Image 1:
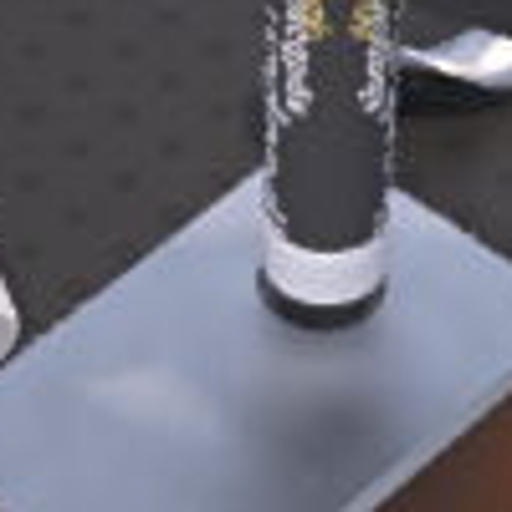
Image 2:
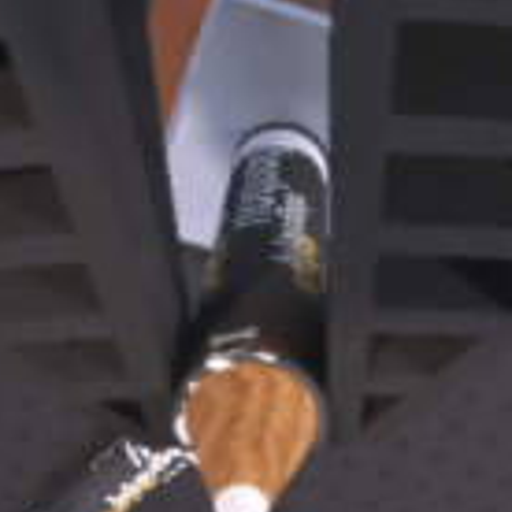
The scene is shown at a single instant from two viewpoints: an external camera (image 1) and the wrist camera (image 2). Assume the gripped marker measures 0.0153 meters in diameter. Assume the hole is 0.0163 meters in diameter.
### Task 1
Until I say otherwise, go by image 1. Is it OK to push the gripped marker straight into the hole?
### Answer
Yes. It's lined up and straight, so push it straight in.
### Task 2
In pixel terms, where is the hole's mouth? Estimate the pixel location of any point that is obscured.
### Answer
[321, 282]
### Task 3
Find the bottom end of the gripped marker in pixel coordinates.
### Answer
[324, 263]
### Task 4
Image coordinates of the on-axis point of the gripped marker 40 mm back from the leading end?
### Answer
[332, 34]
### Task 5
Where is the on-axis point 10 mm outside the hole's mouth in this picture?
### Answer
[323, 228]
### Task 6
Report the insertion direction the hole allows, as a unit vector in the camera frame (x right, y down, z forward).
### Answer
[0.06, 0.73, 0.68]
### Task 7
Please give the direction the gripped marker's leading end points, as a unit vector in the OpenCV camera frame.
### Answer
[0.06, 0.73, 0.68]
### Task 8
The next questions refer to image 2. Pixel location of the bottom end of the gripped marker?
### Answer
[279, 170]
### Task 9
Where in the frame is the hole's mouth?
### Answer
[280, 166]
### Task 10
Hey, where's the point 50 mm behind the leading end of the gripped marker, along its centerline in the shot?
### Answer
[265, 287]
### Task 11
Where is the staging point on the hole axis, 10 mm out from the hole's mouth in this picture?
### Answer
[278, 183]
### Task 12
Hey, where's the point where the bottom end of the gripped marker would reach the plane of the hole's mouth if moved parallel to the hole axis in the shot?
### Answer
[280, 164]
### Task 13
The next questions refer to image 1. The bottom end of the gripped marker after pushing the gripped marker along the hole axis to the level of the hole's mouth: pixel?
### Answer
[323, 282]
